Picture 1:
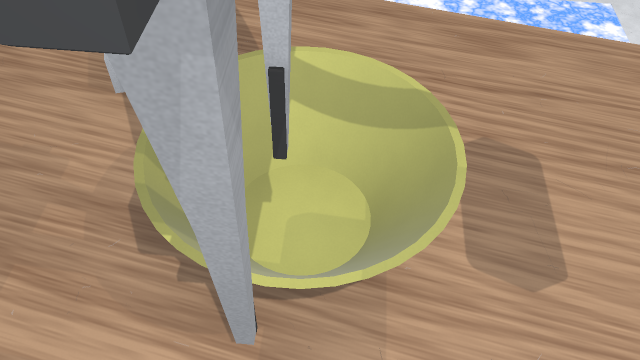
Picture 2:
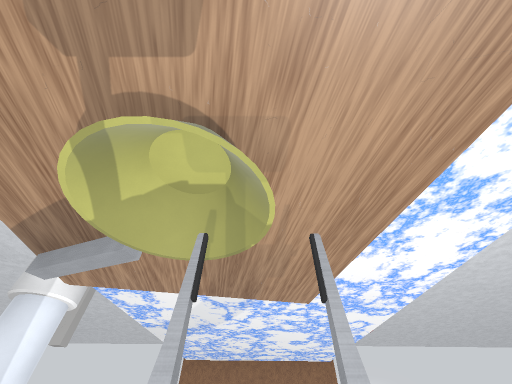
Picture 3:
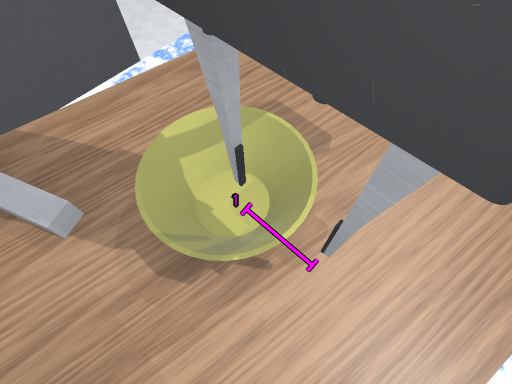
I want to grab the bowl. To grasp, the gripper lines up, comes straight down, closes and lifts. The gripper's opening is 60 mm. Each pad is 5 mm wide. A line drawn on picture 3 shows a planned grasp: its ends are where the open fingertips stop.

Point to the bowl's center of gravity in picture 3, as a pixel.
[230, 190]

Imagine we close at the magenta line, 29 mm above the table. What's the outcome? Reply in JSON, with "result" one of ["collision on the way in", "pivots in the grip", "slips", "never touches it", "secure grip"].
{"result": "pivots in the grip"}
